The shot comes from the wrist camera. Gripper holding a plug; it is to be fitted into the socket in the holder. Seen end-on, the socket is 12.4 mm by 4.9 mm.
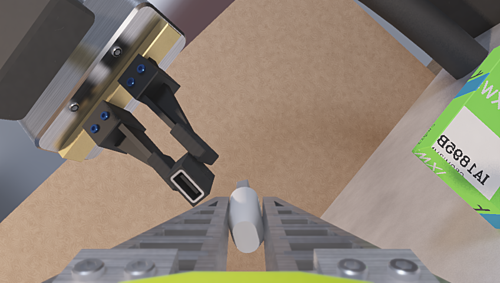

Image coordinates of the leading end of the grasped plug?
[246, 194]
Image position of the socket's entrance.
[187, 186]
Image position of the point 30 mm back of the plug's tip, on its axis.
[246, 226]
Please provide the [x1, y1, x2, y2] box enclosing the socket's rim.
[172, 171, 202, 201]
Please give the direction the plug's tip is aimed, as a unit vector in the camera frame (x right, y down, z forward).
[0.00, -0.21, 0.98]
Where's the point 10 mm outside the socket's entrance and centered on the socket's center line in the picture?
[182, 195]
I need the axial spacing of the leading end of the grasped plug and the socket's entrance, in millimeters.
1.7 mm
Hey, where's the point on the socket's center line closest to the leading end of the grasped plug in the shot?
[186, 187]
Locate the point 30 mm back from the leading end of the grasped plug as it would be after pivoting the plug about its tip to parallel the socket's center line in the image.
[244, 229]
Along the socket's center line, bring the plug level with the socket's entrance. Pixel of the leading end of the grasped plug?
[246, 192]
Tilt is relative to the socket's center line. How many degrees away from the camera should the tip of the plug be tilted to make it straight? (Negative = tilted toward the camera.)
-2.1°
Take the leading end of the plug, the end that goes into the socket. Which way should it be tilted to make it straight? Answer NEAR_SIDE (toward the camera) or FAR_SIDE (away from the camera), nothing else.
NEAR_SIDE
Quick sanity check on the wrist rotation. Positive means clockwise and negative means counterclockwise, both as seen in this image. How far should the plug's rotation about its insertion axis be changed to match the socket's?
-26.1°
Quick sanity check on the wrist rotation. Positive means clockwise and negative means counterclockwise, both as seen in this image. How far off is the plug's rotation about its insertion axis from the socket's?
26.1°
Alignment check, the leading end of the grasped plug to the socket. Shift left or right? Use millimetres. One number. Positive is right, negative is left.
-23.1
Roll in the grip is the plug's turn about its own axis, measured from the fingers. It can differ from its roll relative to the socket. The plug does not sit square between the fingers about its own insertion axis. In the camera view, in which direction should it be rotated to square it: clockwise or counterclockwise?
Clockwise
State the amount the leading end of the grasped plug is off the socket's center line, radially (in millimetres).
23.3 mm
